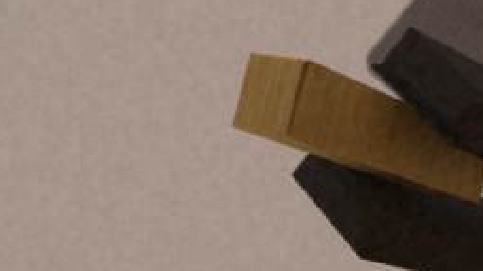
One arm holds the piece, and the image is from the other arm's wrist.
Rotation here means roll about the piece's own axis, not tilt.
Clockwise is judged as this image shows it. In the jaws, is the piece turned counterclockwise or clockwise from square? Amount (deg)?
counterclockwise, 30.8°
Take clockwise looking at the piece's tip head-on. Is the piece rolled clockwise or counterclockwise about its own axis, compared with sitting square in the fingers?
counterclockwise
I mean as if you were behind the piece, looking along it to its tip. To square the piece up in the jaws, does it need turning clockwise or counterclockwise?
counterclockwise
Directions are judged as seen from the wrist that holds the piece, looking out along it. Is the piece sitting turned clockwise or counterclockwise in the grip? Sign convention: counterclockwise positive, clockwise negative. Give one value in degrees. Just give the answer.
-30.8
